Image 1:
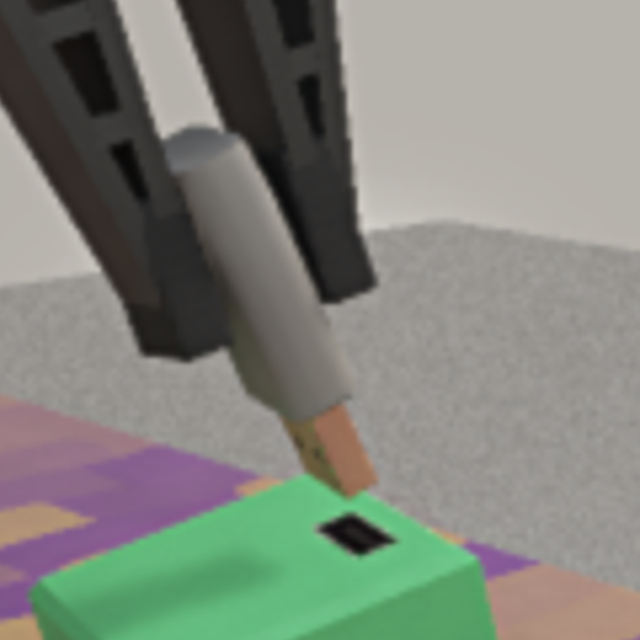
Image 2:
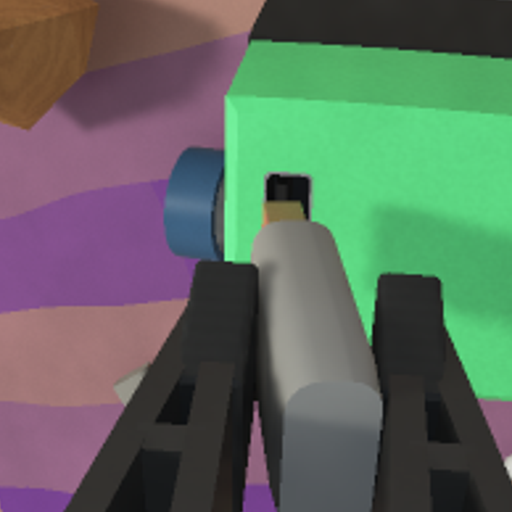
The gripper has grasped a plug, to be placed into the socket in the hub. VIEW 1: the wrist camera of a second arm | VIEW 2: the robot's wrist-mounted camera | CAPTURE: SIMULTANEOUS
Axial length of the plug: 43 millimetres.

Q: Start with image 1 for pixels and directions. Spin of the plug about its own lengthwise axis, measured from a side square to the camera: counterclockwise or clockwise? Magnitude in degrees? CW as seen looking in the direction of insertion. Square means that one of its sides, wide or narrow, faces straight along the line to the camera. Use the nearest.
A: counterclockwise, 15 degrees

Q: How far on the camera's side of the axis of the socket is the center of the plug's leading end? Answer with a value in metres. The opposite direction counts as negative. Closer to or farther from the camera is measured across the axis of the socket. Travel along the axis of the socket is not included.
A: 0.000

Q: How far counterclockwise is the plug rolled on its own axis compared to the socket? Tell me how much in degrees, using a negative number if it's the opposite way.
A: -1

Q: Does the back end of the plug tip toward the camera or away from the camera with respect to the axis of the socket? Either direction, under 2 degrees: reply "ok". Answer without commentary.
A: toward

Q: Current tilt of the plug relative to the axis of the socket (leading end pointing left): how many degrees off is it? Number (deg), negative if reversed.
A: -10

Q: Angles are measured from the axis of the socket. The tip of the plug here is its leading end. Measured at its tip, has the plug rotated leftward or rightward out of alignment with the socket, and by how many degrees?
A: Rightward, 10°
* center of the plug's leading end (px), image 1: [342, 478]
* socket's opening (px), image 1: [354, 534]
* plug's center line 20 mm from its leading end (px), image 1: [274, 332]
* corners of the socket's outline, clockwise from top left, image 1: [313, 528], [351, 512], [398, 541], [358, 557]
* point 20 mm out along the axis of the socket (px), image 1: [315, 378]
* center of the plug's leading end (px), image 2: [279, 247]
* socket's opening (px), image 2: [286, 222]
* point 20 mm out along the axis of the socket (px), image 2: [272, 296]
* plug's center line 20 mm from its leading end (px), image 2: [298, 329]
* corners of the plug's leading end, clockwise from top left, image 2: [262, 200], [301, 201], [295, 291], [258, 292]
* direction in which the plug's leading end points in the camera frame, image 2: [-0.12, -0.59, 0.80]
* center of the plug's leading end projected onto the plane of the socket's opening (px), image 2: [284, 223]
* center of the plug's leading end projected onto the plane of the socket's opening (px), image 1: [356, 533]
